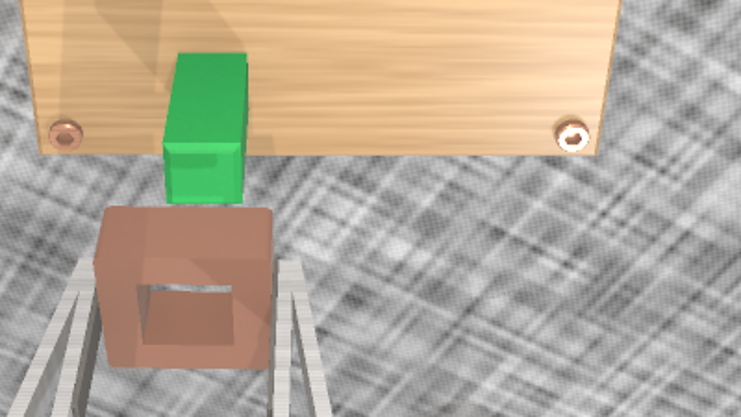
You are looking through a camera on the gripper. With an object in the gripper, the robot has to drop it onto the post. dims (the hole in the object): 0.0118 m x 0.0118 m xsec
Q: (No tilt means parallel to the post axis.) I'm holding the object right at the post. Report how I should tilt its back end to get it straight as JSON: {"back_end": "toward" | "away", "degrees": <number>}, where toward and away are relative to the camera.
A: {"back_end": "toward", "degrees": 7}
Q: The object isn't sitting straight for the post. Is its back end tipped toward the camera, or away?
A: Away
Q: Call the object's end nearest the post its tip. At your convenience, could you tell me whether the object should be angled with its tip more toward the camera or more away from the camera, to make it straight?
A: Away
